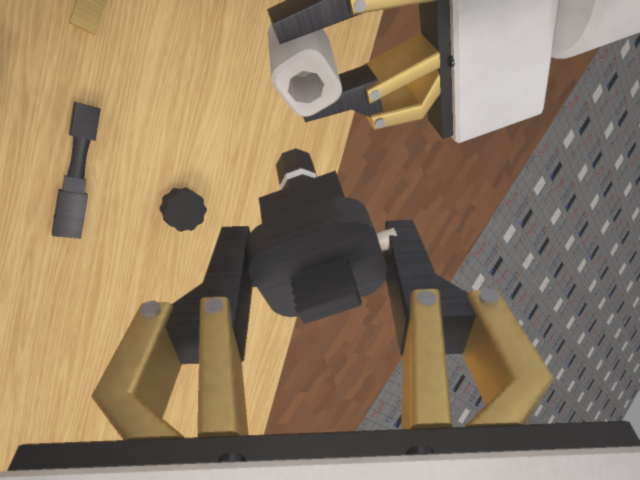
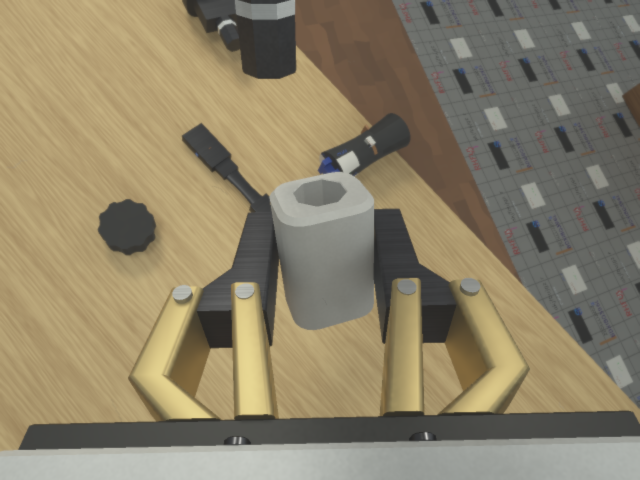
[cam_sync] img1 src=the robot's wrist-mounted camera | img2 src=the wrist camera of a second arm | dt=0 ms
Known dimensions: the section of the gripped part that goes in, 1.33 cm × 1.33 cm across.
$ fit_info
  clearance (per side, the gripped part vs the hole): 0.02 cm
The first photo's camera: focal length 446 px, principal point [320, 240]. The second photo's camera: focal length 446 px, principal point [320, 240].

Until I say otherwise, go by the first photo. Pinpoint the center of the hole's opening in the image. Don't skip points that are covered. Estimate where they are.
[305, 88]
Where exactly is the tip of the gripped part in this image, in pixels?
[294, 163]
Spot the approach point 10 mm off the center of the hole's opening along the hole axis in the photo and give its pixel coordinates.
[308, 102]
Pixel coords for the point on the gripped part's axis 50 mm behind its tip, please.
[317, 259]
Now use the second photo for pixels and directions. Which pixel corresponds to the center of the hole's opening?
[319, 191]
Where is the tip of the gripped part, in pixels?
[270, 69]
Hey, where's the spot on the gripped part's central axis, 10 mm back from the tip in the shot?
[267, 27]
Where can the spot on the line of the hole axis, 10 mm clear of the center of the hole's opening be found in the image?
[316, 158]
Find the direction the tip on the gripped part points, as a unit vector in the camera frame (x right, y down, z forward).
[-0.01, 0.75, 0.66]
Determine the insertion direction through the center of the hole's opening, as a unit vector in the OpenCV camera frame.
[0.07, 0.80, 0.59]
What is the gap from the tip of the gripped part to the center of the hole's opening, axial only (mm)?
30.5 mm
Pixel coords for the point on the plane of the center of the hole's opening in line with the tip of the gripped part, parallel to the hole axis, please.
[284, 176]
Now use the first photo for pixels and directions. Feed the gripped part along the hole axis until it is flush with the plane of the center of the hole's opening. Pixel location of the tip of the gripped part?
[288, 116]
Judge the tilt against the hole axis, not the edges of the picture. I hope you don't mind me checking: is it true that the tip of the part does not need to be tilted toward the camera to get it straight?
No
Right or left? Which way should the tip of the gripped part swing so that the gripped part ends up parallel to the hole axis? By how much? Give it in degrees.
right, 4.3 degrees
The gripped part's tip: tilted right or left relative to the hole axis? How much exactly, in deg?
left, 4.3 degrees
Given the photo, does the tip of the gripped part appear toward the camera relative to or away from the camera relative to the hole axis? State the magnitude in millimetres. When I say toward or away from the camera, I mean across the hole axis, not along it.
away, 11.8 mm
